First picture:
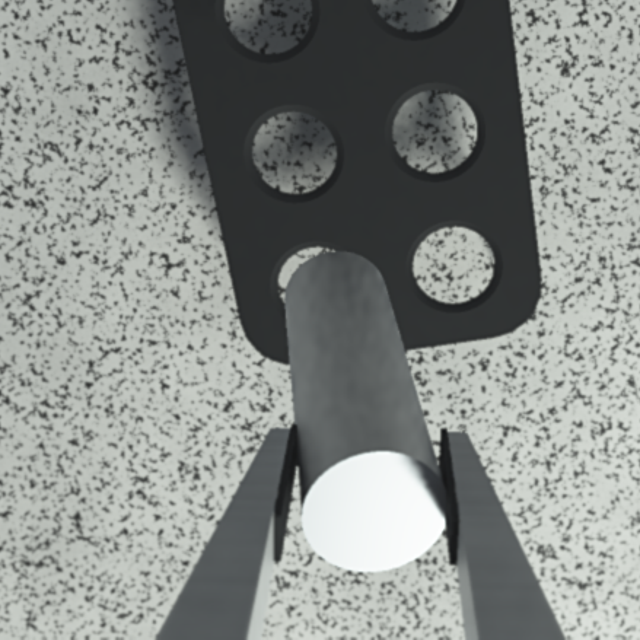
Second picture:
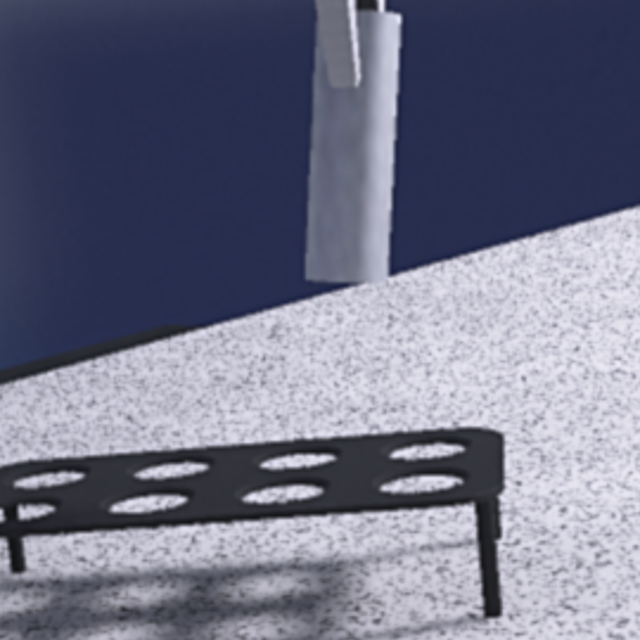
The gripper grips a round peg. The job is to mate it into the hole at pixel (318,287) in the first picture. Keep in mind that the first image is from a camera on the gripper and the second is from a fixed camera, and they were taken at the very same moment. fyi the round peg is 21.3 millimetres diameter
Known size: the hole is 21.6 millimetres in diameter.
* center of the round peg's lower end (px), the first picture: (335, 297)
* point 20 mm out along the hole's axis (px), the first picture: (313, 315)
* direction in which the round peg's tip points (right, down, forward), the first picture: [-0.13, -0.38, 0.91]
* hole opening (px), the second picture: (420, 478)
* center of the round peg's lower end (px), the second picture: (345, 280)
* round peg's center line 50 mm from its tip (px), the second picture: (355, 85)
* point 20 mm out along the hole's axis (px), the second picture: (413, 403)
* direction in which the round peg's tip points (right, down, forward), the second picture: [-0.04, 0.99, 0.12]
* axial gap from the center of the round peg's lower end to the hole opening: 52.0 mm
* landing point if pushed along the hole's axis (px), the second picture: (364, 474)
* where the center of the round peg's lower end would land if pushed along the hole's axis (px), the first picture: (345, 227)

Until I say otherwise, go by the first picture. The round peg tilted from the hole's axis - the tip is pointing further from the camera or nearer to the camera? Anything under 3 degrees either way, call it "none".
nearer

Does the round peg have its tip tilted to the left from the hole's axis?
yes

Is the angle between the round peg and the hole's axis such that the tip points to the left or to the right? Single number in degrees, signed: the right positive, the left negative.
-8.4

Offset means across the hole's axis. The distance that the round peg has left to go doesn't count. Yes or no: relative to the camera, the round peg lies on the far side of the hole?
No

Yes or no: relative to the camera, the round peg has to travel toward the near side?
No

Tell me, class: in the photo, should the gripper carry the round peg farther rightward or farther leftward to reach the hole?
It should carry it farther leftward.

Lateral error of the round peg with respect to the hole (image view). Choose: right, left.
Right

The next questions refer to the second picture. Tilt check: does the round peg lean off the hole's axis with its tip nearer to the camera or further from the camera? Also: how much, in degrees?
nearer, 5.6 degrees

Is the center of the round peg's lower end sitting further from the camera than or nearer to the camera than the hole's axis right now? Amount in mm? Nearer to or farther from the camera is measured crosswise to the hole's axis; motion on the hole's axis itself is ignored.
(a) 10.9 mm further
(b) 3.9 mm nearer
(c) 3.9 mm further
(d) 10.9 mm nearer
a
